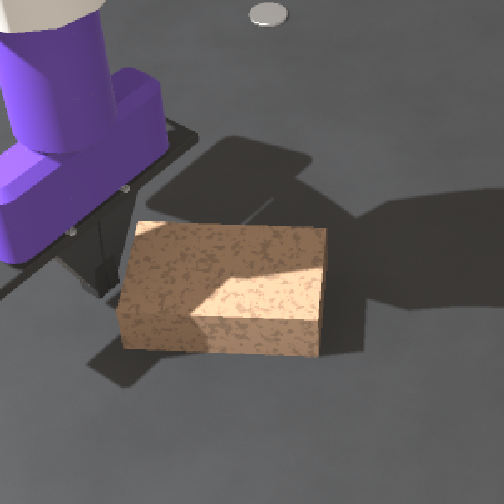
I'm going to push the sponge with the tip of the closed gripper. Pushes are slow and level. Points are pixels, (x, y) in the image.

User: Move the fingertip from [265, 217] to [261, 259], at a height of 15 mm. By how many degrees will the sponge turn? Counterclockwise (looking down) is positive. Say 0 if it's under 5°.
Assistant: -17
